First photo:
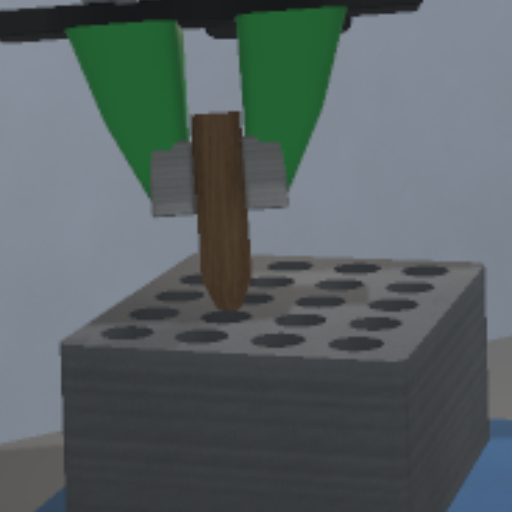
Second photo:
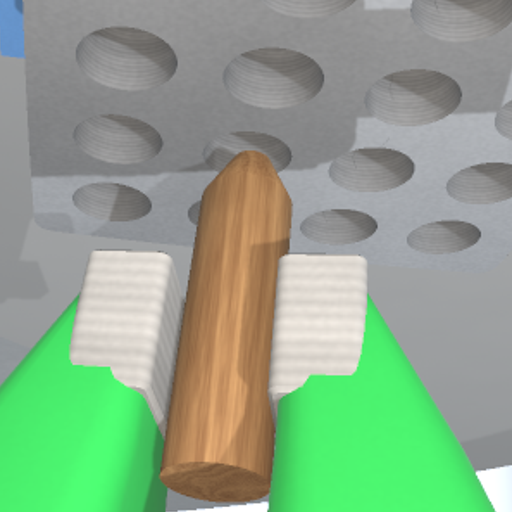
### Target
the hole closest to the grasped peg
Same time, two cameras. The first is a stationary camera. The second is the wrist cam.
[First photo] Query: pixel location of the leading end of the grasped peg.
(229, 309)

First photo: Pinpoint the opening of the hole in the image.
(226, 317)

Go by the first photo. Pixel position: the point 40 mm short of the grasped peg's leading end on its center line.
(216, 128)

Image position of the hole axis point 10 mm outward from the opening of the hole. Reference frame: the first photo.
(224, 272)

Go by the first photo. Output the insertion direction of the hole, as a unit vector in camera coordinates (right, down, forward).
[0.03, 1.00, 0.04]

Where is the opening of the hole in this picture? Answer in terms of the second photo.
(247, 156)

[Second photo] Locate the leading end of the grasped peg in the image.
(251, 163)

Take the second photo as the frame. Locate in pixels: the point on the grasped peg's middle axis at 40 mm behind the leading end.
(218, 453)

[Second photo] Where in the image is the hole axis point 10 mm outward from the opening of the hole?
(245, 224)

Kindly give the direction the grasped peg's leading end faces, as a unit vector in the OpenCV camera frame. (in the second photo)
[0.04, -0.73, 0.68]

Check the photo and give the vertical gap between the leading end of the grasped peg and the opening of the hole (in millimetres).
1.5 mm

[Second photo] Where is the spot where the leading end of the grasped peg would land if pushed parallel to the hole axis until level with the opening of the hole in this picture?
(252, 153)

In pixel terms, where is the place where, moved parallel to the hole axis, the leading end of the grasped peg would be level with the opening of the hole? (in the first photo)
(229, 316)

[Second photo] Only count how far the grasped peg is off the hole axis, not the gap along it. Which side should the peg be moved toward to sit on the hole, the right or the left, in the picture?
left

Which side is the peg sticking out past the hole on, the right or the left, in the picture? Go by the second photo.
right

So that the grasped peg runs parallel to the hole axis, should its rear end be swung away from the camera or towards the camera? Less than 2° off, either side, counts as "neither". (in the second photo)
away

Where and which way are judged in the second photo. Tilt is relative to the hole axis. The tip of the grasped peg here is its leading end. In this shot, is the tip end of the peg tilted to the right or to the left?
It's tilted to the right.
